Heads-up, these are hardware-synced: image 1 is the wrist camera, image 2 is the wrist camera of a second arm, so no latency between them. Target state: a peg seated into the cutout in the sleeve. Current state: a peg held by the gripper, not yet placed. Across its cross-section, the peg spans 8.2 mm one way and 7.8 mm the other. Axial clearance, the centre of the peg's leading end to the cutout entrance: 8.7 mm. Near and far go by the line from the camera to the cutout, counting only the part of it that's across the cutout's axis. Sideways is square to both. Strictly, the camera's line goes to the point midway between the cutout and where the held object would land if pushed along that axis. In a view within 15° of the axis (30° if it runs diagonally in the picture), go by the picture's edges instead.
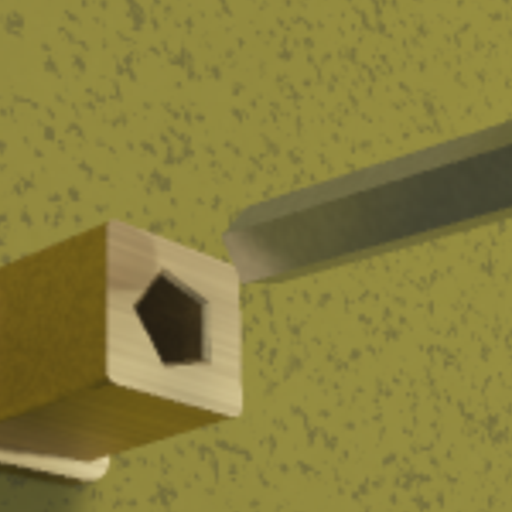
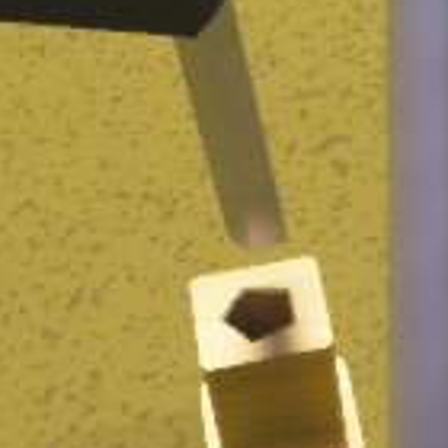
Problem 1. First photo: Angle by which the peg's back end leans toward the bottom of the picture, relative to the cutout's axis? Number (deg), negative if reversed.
+3
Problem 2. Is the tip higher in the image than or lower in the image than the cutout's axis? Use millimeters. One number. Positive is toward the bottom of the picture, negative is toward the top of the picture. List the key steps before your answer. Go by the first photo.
Tip at [253, 249], cutout at [176, 320]
Gap along the axis ≈ 8.7 mm
Pushed straight in, it lands at [191, 273]
Its miss has a component of 39.7 px toward the top of the picture
Scale that way ≈ 10.09 px/mm
Offset = 39.7 / 10.09 = 3.9 mm
So: -3.9
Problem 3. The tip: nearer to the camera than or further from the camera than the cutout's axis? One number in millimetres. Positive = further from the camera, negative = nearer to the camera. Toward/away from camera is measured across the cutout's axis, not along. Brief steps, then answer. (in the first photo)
The first photo: tip at [253, 249], cutout at [176, 320]
The second photo: tip at [260, 232], cutout at [259, 311]
Let g be the gap along the axis, d the offset away from the first photo's camera, and s the offset downward in the first photo
s ≈ -3.9 mm
In the first photo it looks 9.5 mm out along the axis: 0.73 g + 0.68 d + 0.01 s = 9.5
In the second photo it looks 2.1 mm across the axis (right is positive): 0.86 d + 0.5 s = 2.1
Solving: g = 8.7 mm, d = 4.7 mm
So: +4.7
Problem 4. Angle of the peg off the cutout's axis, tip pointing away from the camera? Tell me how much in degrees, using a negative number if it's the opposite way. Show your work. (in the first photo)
If it were straight, the peg would be seen about 50° from end-on
It's seen about 45° from end-on
Its back end leans 50 - 45 = 5° nearer to the camera, so its tip points further from the camera
So: +5
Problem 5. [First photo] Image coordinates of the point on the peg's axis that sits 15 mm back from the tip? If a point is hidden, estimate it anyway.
[363, 216]
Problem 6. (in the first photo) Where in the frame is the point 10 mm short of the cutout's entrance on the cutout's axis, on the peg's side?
[249, 294]
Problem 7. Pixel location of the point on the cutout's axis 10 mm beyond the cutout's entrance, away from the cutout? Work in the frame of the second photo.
[249, 258]
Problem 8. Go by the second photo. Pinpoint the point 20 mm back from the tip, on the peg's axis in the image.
[234, 129]
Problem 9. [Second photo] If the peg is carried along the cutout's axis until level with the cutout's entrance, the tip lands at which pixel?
[269, 278]
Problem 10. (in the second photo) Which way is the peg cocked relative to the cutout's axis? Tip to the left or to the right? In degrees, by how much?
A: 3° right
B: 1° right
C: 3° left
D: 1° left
A
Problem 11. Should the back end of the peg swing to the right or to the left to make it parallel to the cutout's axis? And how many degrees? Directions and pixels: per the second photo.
3° right
